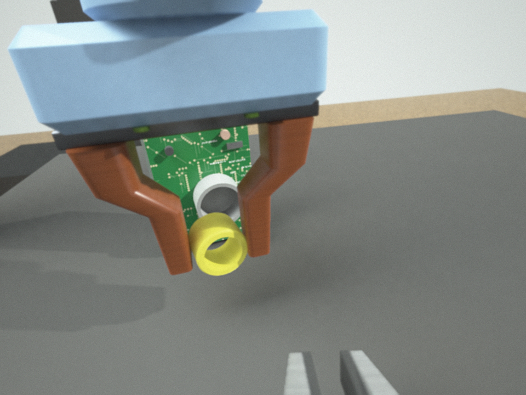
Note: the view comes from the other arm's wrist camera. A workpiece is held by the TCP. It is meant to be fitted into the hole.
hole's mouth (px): (221, 205)
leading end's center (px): (212, 234)
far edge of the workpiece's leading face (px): (220, 252)
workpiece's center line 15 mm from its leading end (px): (222, 252)
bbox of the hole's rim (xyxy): [200, 186, 241, 223]
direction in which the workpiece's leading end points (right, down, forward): [-0.42, -0.41, 0.81]
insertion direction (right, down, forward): [-0.33, -0.43, 0.84]
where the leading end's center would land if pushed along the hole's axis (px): (201, 201)

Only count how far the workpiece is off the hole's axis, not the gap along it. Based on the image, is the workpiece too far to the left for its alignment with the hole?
Yes

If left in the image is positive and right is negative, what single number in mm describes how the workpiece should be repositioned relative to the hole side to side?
-9.7 mm

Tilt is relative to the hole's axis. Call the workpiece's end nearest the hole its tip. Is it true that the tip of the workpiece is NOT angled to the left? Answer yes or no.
no

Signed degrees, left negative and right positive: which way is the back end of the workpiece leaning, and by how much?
+6°

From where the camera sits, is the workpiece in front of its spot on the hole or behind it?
in front
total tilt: 6 degrees
